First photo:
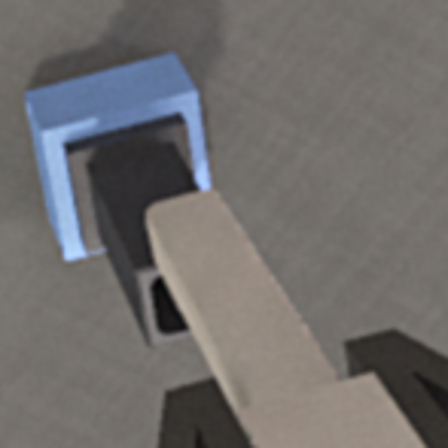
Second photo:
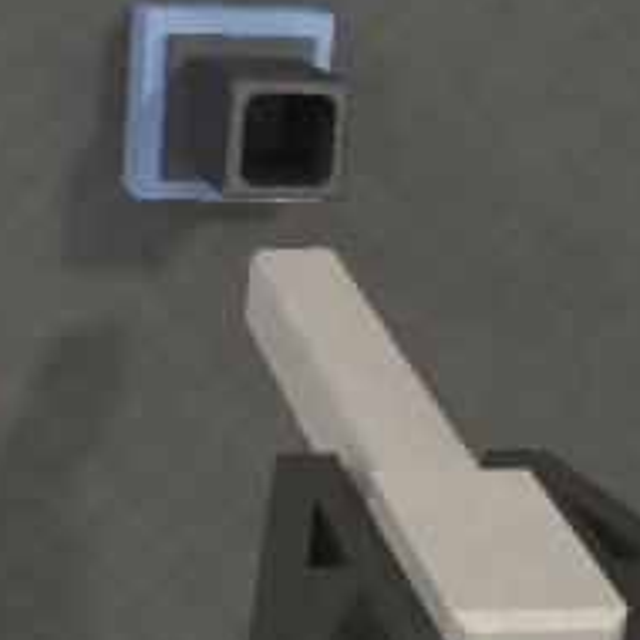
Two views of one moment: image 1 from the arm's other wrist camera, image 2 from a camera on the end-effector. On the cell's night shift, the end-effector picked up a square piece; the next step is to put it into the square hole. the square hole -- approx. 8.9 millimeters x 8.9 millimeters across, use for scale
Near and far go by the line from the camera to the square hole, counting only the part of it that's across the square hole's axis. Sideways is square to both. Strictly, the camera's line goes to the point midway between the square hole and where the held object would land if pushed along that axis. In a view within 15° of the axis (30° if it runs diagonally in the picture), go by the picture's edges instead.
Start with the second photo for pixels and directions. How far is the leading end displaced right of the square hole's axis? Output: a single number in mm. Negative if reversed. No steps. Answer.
-0.2
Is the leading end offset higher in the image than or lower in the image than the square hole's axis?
lower
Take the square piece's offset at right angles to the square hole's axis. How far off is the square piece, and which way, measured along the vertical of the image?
13.3 mm toward the bottom
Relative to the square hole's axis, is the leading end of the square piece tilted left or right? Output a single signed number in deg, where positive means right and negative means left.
-1.4
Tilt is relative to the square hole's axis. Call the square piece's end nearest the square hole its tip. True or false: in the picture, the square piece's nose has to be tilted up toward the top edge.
False
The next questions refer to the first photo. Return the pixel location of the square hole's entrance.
(190, 298)
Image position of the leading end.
(187, 230)
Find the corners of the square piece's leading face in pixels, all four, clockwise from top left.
(143, 206), (217, 186), (231, 253), (158, 273)
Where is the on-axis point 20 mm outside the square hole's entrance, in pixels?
(241, 400)
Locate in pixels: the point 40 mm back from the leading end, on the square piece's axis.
(284, 393)
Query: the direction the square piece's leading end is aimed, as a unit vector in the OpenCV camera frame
[-0.06, -0.44, 0.90]
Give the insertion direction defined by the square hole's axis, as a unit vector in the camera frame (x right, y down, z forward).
[-0.13, -0.58, 0.80]
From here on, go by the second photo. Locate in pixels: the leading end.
(291, 290)
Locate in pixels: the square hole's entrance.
(288, 140)
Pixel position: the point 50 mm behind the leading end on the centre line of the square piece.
(438, 538)
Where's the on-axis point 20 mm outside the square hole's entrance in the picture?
(335, 169)
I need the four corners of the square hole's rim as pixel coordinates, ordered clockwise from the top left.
(245, 92), (338, 94), (330, 188), (238, 186)
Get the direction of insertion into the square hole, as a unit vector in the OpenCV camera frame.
[-0.03, -0.27, 0.96]
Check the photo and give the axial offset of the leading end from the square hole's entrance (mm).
5.5 mm
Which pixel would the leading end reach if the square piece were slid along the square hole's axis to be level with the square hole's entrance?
(279, 279)
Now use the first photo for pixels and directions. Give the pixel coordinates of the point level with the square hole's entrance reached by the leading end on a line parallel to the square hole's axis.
(174, 204)
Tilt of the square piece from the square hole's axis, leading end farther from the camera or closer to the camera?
farther
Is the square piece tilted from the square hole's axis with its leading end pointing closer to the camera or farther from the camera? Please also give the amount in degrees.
farther, 10.4°
